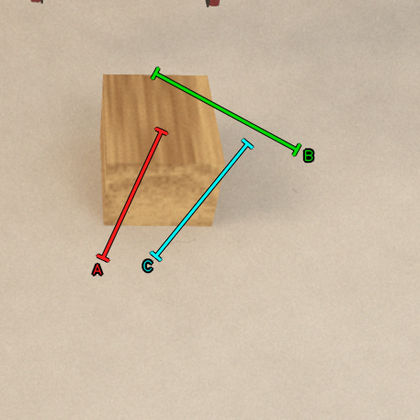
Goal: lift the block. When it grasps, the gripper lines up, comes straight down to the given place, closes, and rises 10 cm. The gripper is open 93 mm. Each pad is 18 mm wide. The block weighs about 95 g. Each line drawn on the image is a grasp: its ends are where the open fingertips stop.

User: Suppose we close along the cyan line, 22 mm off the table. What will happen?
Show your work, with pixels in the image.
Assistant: Open fingertips: (155, 256) and (247, 143)
Way in: clear.
The fingers overlap it by 21 mm from their tips.
They meet a corner or a slope.
That's too steep for friction to hold.
Answer: It slips out as the fingers close.
